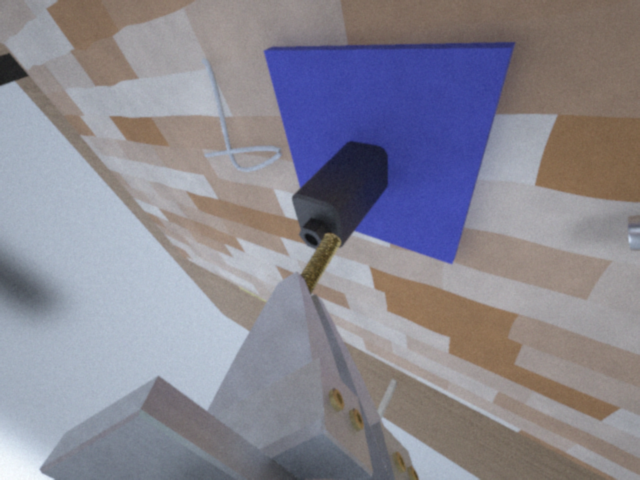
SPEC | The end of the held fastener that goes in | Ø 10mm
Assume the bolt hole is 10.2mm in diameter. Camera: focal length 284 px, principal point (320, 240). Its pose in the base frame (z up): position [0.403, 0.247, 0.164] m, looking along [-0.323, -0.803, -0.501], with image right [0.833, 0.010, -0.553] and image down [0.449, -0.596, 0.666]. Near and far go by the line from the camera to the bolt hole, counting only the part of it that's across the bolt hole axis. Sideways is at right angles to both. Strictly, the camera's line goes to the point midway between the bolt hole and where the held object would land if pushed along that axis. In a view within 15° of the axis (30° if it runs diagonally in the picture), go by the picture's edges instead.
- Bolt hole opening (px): (311, 239)
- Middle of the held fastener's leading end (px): (333, 239)
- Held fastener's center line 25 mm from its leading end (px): (311, 275)
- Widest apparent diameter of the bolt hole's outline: 17 px
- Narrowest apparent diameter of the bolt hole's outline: 8 px
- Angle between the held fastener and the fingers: 44°
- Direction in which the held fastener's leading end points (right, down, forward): [0.47, -0.73, 0.49]
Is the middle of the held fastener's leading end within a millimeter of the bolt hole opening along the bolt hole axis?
Yes
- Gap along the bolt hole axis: 0.6 mm
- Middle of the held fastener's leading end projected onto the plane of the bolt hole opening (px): (333, 238)
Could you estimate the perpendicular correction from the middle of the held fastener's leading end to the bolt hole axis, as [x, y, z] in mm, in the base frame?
[-15.3, -12.8, 0.0]
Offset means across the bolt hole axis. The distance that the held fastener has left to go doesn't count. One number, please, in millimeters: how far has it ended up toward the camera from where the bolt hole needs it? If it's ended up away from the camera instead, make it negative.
+17.6 mm
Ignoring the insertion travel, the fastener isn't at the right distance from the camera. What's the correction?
Move it farther from the camera.
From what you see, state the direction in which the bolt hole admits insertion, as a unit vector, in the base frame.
[0.00, 0.00, -1.00]
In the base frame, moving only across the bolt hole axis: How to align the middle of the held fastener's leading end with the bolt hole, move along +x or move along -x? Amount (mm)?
-x, 15.3 mm
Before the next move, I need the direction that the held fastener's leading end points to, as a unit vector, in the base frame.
[-0.10, 0.05, -0.99]
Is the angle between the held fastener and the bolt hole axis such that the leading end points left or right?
Left
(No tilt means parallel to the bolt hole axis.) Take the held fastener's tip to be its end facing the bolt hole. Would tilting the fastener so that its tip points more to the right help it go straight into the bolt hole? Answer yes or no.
yes
